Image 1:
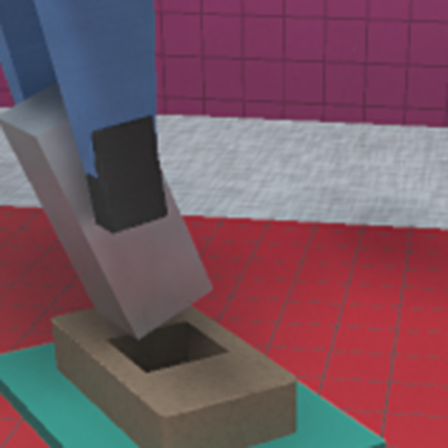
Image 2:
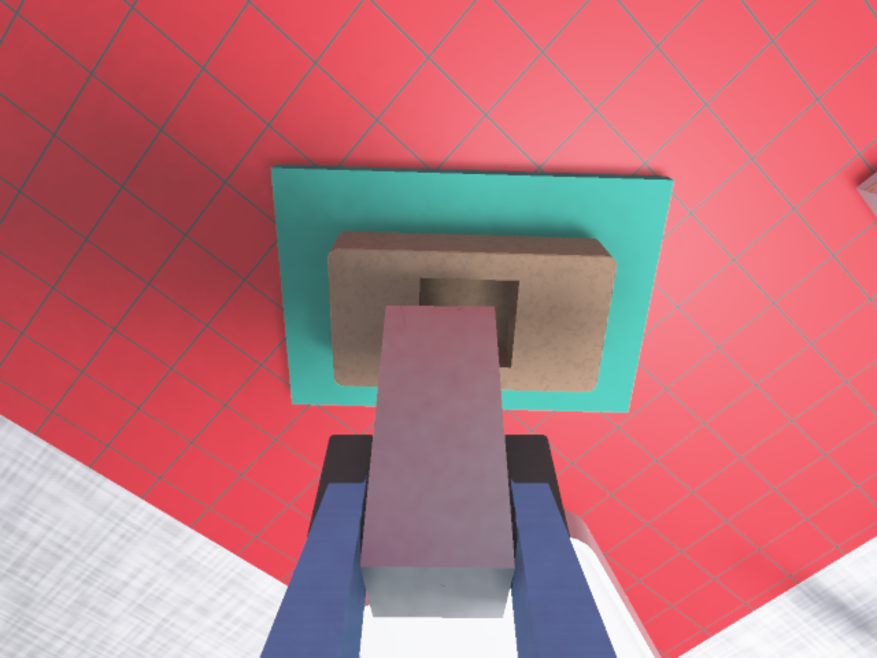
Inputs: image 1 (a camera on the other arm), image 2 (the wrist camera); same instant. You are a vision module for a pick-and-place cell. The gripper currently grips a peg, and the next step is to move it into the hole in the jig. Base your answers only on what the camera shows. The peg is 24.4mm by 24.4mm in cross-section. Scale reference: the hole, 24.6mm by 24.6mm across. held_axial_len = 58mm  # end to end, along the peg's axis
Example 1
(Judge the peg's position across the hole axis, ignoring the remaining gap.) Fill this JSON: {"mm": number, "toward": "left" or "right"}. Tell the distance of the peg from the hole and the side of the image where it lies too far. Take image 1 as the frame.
{"mm": 3, "toward": "left"}

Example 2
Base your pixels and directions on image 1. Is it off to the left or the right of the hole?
left

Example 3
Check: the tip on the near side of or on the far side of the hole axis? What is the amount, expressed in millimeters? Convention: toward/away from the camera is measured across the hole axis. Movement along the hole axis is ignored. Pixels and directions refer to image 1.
6 mm to the far side

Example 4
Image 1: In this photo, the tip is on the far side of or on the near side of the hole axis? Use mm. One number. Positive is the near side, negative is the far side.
-6

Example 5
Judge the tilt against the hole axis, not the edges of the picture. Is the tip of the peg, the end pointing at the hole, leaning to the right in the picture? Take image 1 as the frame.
Yes

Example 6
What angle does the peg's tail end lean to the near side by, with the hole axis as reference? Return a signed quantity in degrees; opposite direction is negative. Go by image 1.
10

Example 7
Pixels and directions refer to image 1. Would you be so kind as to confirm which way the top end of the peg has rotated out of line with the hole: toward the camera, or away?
Toward
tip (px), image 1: (153, 299)
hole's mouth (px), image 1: (167, 345)
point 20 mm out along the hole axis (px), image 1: (163, 274)
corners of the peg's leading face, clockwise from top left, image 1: (96, 310), (168, 263), (213, 289), (137, 340)
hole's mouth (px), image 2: (467, 324)
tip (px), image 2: (440, 342)
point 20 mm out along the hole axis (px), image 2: (471, 361)
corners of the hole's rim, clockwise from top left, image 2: (419, 277), (519, 280), (511, 367), (418, 365)
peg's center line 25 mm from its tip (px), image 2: (439, 430)
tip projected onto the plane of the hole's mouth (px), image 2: (440, 323)
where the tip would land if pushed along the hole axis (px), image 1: (155, 336)

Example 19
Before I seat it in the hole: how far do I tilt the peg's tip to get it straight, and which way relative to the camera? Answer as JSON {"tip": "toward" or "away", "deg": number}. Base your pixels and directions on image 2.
{"tip": "away", "deg": 22}

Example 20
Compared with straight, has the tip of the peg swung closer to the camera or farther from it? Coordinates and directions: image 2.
closer

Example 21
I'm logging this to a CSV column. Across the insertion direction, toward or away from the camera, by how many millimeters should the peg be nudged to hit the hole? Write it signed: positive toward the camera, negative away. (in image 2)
-1

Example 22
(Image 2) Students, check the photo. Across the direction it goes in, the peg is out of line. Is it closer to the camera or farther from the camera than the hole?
Closer
